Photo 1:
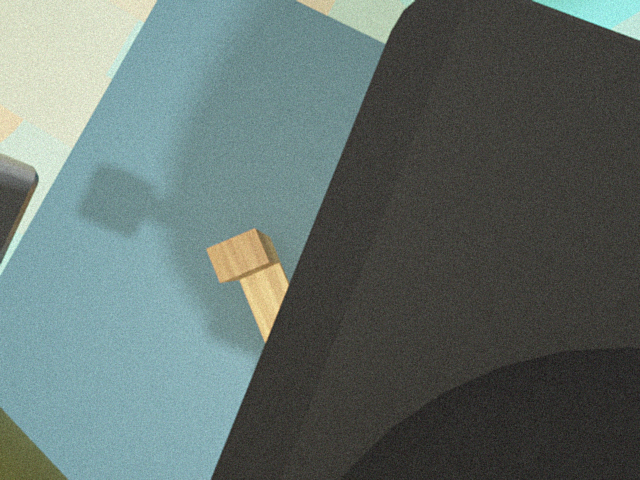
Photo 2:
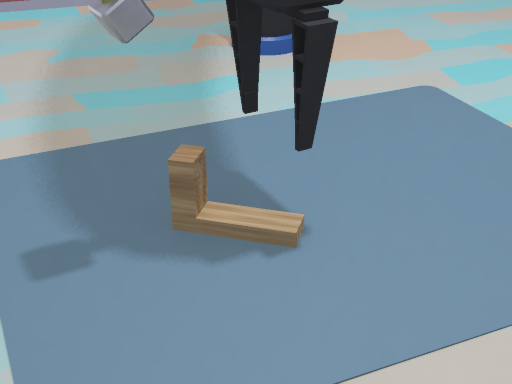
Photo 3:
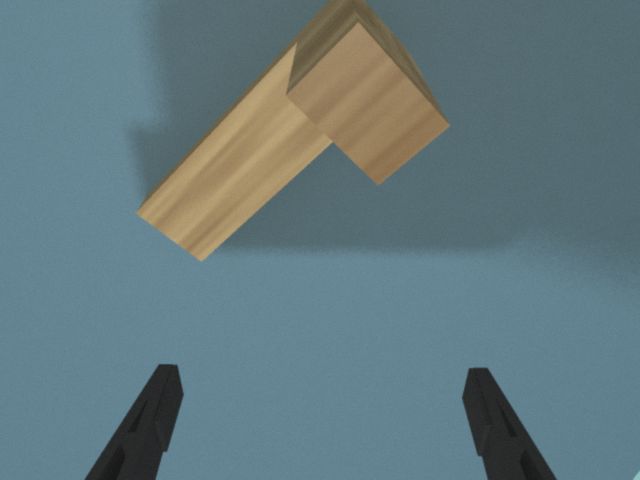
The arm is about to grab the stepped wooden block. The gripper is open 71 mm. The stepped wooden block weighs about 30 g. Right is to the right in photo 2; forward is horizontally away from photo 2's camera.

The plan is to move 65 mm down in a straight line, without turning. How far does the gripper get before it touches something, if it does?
About 52 mm
